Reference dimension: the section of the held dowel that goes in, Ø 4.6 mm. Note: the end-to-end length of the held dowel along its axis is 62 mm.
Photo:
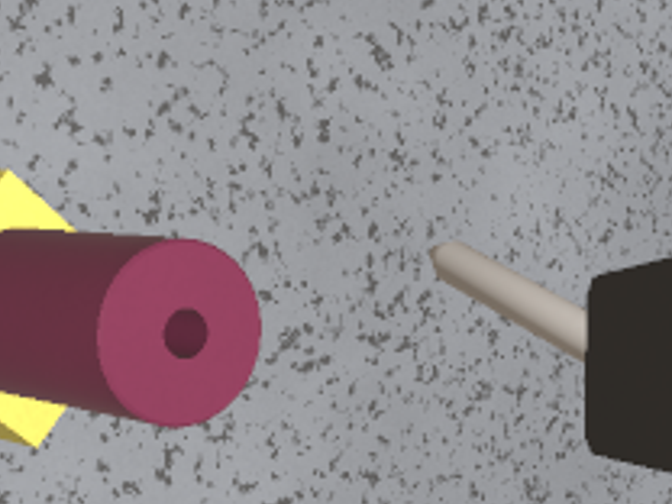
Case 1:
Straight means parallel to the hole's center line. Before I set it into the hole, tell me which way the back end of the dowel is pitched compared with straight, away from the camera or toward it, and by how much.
Toward the camera by 2°
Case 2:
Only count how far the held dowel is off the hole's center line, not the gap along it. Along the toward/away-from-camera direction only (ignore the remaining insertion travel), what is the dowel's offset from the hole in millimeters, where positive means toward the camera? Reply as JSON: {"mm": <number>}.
{"mm": -21.8}
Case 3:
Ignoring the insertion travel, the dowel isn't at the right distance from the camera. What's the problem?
It's too far from the camera.
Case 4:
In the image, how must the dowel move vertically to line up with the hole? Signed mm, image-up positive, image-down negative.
-10.8 mm
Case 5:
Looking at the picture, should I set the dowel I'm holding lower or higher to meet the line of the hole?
lower
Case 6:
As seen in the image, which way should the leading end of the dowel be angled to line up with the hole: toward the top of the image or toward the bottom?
bottom
